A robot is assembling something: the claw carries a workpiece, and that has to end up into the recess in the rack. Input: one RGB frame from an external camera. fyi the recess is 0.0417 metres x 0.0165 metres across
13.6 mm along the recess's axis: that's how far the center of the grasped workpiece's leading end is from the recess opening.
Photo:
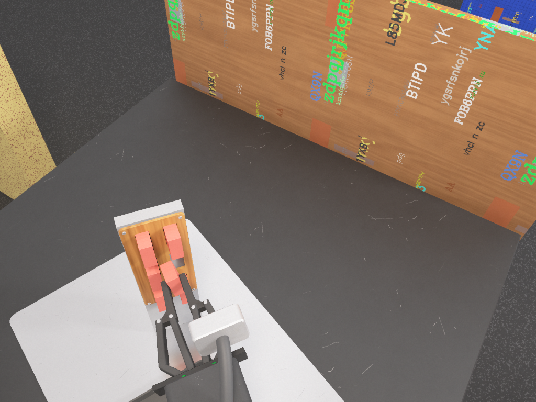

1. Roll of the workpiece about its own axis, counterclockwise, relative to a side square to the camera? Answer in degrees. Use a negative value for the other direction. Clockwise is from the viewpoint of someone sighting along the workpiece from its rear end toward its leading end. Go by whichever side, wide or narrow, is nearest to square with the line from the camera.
5
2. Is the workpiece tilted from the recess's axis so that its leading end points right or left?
Left
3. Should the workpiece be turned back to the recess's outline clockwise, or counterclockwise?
clockwise
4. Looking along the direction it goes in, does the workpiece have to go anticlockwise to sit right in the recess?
No
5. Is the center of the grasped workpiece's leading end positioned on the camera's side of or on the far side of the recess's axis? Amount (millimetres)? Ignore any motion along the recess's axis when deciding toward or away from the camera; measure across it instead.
Hard to tell from this view: probably between 13.0 mm to the camera's side and 2.0 mm to the camera's side. A closer look or another angle would help.
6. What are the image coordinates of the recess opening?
(177,260)
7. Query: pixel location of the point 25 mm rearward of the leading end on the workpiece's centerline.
(176,286)
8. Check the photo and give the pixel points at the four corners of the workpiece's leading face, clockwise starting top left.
(159,265), (170,260), (179,274), (168,279)
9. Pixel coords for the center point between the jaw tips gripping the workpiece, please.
(173,279)
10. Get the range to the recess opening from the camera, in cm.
62.6 cm
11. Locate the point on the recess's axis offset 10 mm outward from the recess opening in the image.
(179,267)
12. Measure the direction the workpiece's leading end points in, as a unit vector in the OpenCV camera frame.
[-0.43, -0.71, 0.56]
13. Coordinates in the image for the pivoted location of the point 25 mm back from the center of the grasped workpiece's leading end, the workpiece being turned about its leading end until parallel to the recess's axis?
(174,286)
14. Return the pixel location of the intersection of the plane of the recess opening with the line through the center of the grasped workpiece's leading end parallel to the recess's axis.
(167,261)
